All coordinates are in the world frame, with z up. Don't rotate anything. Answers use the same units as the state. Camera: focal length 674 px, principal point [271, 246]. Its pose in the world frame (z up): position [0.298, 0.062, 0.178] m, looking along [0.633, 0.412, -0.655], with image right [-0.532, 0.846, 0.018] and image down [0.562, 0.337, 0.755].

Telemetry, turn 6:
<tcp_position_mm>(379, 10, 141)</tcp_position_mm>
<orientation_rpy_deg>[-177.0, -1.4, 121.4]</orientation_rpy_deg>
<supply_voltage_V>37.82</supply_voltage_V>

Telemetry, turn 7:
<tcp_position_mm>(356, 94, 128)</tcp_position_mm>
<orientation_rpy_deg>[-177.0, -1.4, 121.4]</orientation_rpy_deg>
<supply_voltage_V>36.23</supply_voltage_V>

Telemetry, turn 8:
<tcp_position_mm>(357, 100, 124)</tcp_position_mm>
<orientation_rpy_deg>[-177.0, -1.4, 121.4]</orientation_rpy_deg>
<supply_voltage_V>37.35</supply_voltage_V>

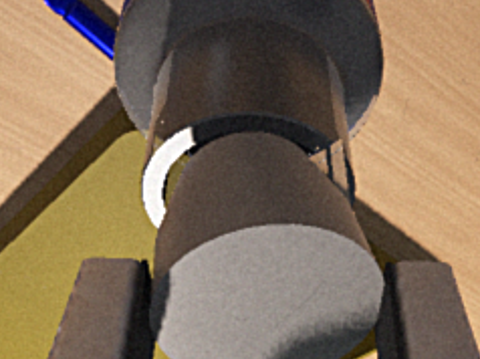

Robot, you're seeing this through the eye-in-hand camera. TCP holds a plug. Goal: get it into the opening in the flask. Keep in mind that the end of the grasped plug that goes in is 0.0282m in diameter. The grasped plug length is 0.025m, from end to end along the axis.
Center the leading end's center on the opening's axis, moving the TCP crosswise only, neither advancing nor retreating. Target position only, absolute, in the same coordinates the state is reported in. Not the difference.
(363, 104, 124)
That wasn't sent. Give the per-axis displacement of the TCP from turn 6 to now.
(-22, 90, -17)
